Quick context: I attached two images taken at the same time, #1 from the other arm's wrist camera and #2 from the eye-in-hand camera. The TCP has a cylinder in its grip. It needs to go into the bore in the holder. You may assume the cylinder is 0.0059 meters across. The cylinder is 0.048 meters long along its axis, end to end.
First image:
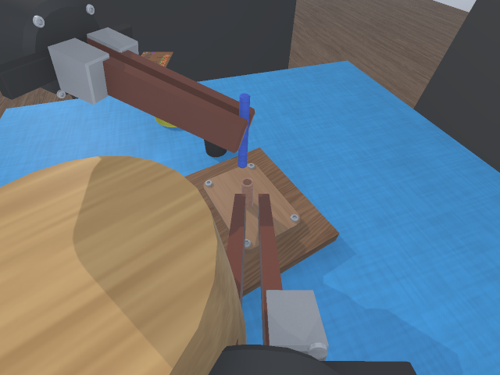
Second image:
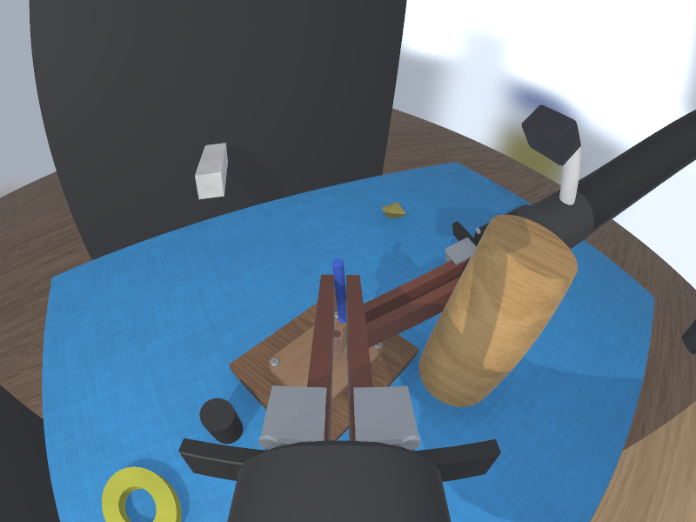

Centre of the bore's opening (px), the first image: (247, 181)
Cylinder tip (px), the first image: (242, 166)
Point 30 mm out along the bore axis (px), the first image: (247, 150)
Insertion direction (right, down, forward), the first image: [-0.01, 0.65, 0.76]
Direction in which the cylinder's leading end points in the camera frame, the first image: [-0.05, 0.75, 0.66]
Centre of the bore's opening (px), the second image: (336, 333)
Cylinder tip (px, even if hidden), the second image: (343, 320)
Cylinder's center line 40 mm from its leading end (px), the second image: (338, 273)
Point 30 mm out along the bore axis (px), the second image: (340, 304)
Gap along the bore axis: 0.0182 m
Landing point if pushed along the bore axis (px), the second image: (340, 336)
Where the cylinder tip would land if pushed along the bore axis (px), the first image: (242, 183)

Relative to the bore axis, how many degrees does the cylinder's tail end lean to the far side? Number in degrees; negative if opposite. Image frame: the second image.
-0.9

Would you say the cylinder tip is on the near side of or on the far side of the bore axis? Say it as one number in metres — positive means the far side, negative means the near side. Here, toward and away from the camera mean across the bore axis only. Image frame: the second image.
-0.0022

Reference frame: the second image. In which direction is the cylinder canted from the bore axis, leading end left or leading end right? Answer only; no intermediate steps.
Right
